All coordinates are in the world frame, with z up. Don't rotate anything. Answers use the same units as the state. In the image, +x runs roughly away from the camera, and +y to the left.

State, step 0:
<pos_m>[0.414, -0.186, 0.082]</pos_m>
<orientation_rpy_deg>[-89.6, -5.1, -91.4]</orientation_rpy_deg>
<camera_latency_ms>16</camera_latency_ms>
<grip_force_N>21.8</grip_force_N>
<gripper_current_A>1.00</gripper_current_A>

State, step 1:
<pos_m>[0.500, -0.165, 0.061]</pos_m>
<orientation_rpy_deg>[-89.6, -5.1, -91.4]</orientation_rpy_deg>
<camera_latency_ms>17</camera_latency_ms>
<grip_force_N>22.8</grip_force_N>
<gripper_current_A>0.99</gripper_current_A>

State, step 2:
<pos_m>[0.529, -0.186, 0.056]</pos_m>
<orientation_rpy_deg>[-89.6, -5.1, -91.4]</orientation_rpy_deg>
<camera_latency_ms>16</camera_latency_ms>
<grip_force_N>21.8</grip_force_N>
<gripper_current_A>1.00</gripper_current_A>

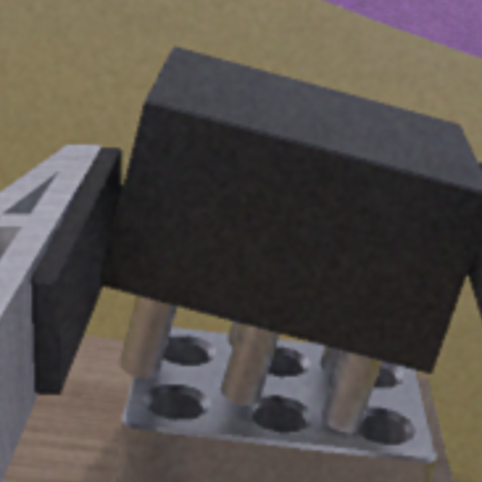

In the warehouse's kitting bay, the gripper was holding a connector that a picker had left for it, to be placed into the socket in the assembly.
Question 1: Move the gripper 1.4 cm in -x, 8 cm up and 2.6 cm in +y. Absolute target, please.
[0.515, -0.160, 0.136]
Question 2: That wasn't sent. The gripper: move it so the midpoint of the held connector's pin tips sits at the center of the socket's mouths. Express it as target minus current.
[0.001, -0.005, -0.002]
